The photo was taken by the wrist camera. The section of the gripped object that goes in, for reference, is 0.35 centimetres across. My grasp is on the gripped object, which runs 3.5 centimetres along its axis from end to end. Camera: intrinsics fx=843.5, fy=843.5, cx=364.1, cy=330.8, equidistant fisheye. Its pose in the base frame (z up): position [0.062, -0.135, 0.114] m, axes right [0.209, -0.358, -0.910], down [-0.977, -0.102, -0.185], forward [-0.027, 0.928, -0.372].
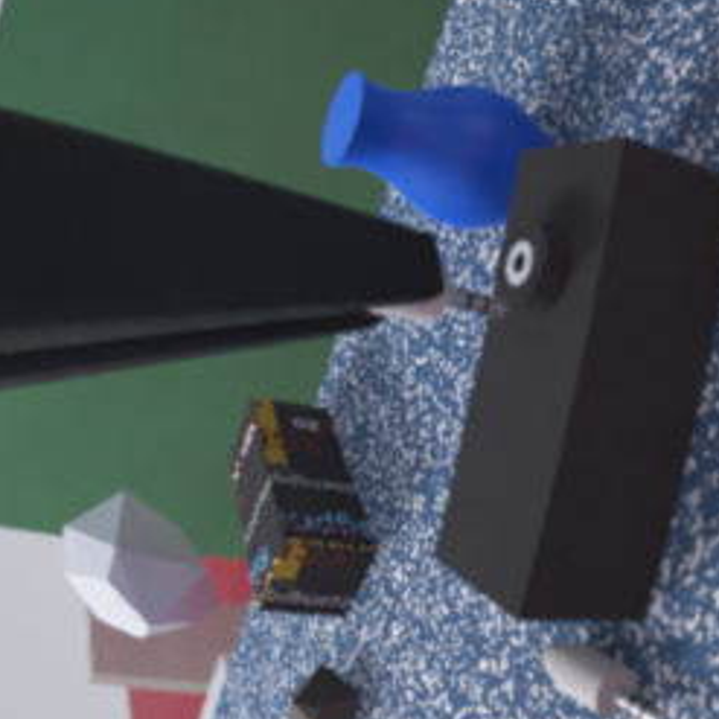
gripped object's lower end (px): x=504, y=309
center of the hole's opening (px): x=519, y=262
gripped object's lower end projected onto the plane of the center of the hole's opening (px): x=519, y=312
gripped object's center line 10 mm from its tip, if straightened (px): x=454, y=297

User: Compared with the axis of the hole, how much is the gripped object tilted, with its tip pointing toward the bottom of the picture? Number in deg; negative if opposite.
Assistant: 0

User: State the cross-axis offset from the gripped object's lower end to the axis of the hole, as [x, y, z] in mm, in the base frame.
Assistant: [8.8, 3.4, 0.0]

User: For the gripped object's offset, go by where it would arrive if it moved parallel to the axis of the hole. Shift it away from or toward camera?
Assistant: Away

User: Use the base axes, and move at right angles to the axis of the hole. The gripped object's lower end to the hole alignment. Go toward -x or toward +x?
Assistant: +x

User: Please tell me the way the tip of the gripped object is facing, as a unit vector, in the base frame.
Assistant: [0.00, 0.04, -1.00]
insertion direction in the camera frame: [0.91, 0.18, 0.37]
